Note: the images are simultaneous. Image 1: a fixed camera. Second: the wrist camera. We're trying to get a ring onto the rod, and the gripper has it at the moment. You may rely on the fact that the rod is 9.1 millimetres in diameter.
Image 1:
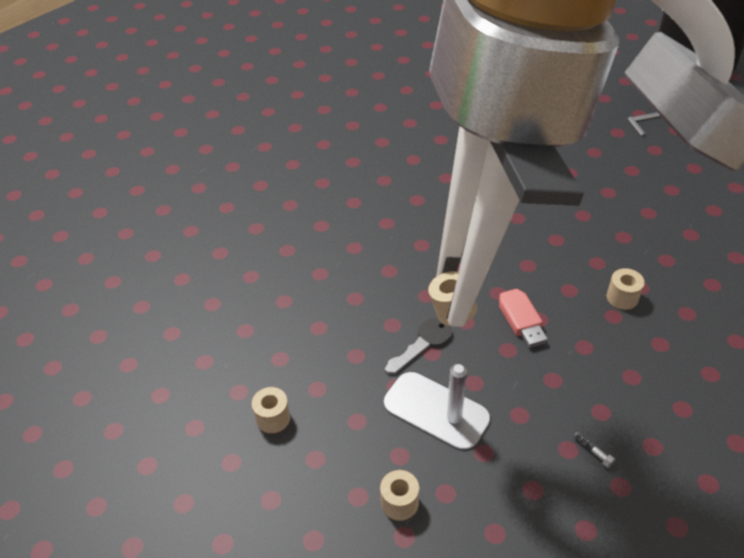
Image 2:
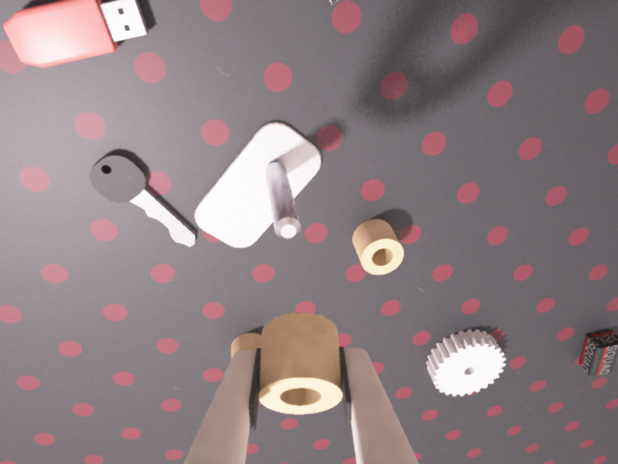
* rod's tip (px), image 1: [458, 368]
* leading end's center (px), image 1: [457, 311]
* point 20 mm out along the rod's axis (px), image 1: [460, 345]
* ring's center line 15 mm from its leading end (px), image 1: [450, 289]
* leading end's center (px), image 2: [299, 332]
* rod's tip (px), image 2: [288, 231]
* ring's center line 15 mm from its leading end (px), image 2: [300, 386]
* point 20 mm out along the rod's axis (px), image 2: [296, 266]
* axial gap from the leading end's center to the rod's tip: 45 mm
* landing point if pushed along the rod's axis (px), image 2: [282, 238]
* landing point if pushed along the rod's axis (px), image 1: [452, 365]
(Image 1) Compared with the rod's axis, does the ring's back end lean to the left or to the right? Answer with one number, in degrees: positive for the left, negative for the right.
16
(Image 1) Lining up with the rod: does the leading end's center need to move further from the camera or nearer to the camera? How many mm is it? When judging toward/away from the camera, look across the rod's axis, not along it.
nearer, 1 mm
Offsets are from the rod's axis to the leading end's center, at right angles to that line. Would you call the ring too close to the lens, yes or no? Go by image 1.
No
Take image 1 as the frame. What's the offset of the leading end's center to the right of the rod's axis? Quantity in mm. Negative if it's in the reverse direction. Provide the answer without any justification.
-3
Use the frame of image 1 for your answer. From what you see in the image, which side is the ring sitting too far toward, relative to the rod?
The left
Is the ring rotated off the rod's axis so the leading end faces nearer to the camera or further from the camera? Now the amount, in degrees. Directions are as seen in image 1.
nearer, 3°
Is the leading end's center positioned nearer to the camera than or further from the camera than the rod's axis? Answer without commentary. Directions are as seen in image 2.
further
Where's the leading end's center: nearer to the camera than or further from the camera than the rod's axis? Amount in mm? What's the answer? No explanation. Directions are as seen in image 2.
further, 2 mm
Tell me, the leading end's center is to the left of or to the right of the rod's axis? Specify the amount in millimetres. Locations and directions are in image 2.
left, 3 mm
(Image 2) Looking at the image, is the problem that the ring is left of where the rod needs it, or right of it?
It's left of it.
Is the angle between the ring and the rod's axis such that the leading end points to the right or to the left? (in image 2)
right
